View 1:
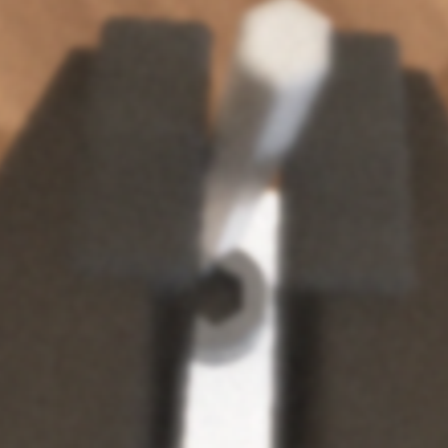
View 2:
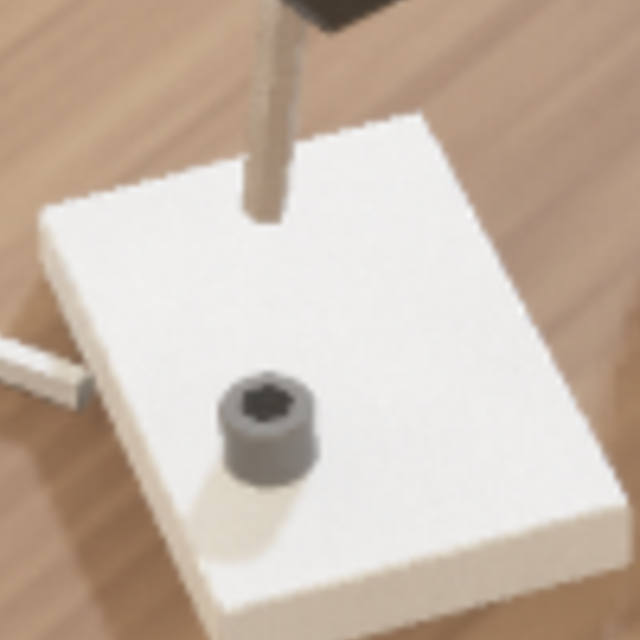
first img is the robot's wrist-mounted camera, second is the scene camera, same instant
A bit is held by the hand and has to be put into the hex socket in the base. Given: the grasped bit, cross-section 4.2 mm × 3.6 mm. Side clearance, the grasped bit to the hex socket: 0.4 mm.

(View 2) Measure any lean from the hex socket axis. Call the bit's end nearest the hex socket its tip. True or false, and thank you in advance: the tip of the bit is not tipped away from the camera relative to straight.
True
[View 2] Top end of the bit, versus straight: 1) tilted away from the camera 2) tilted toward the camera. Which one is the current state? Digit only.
1
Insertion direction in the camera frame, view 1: [0.01, 0.46, 0.89]
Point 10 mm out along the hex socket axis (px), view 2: (260,319)
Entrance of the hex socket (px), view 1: (215,294)
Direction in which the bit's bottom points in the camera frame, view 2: [-0.06, 0.84, 0.54]
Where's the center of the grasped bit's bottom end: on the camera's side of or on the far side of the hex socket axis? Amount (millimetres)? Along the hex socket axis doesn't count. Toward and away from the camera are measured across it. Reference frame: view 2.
Far side, 0.1 mm
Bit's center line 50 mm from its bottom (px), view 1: (266,89)
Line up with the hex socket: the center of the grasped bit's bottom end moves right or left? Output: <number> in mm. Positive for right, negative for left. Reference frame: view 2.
-0.9
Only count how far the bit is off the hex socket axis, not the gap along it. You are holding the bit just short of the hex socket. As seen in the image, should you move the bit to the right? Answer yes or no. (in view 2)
No
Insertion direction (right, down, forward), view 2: [0.08, 0.80, 0.60]
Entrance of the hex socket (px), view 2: (266,403)
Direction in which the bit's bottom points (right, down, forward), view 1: [-0.02, 0.33, 0.94]
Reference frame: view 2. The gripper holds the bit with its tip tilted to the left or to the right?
The tip is tilted to the left.
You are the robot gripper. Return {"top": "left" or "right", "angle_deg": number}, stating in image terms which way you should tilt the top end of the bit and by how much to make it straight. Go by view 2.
{"top": "left", "angle_deg": 8}
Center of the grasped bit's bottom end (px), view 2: (263,212)
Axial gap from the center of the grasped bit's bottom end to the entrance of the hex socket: 22.1 mm
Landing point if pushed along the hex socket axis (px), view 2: (276,401)
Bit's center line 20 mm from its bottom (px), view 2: (283,21)
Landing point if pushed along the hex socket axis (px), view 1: (214,305)
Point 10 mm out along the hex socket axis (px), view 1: (216,260)
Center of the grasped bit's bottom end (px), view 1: (216,226)
